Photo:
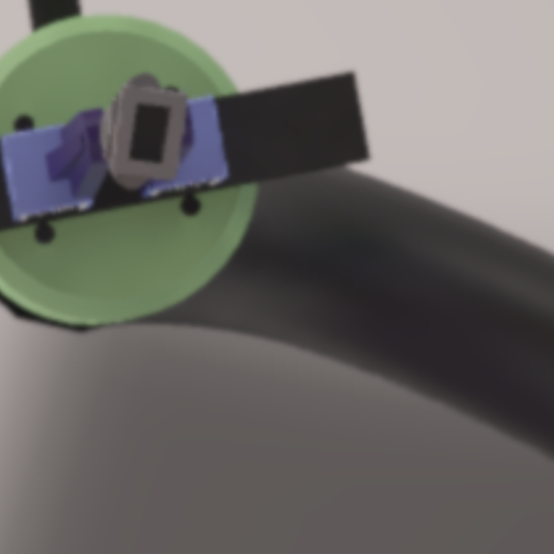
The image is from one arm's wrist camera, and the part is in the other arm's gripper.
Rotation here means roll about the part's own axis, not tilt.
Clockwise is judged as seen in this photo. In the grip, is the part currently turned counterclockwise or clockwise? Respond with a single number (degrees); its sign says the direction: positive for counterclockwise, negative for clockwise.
-18.5
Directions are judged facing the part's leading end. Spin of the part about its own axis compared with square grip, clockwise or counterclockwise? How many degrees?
clockwise, 18.5°
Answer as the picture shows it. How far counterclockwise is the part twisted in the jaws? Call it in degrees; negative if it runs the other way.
-18.5
